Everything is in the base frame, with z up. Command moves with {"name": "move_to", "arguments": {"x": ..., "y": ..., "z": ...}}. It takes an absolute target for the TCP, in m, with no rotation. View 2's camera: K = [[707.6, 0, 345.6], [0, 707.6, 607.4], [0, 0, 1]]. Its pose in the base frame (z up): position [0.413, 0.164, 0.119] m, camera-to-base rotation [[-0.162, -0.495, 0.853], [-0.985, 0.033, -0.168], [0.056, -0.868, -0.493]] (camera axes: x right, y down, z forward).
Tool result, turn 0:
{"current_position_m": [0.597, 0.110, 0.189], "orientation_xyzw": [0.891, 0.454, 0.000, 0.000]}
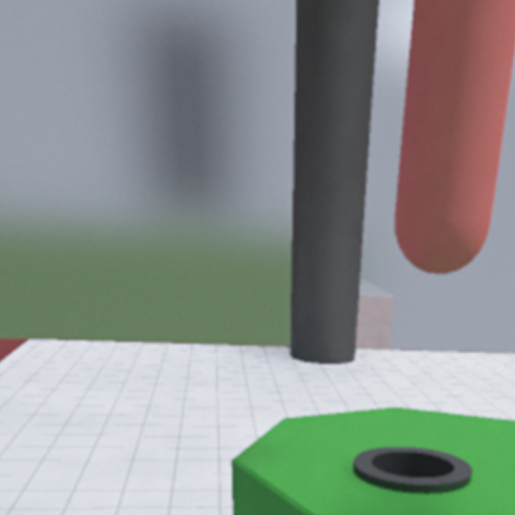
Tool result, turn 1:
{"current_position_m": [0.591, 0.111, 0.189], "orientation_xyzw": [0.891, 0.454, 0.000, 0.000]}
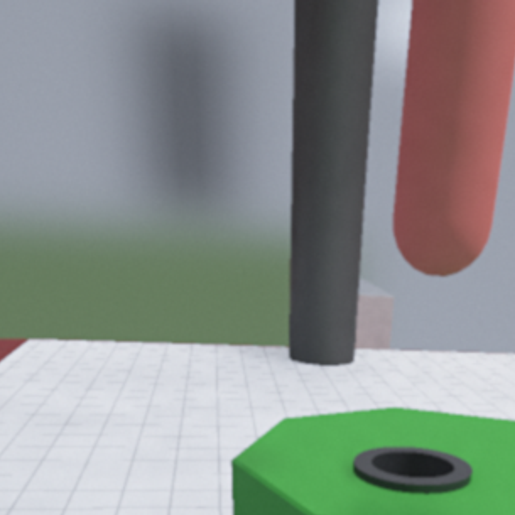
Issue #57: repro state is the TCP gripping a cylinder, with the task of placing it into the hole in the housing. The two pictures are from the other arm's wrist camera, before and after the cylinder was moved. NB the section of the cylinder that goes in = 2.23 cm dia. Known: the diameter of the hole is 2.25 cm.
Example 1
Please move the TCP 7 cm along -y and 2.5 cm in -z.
{"name": "move_to", "arguments": {"x": 0.591, "y": 0.041, "z": 0.164}}
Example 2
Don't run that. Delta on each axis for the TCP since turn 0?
[-0.006, 0.001, 0.000]
